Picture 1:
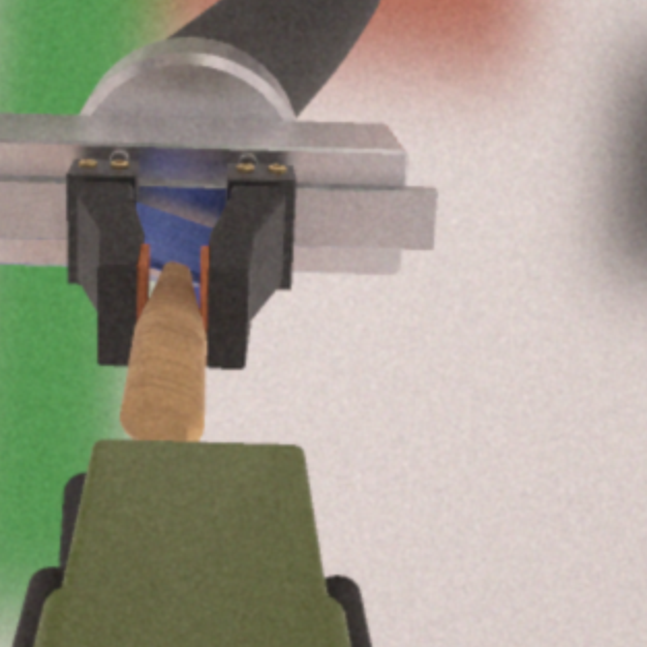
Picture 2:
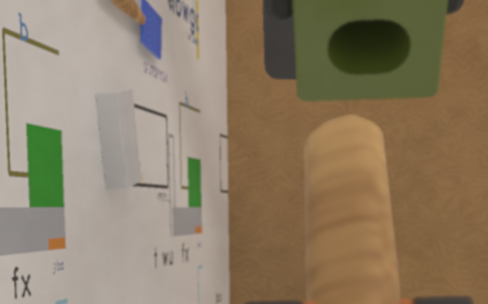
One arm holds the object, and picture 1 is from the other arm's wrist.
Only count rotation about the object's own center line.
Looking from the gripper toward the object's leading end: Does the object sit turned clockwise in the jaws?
No
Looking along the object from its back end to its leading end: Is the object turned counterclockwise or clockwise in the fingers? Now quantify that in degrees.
18° counterclockwise
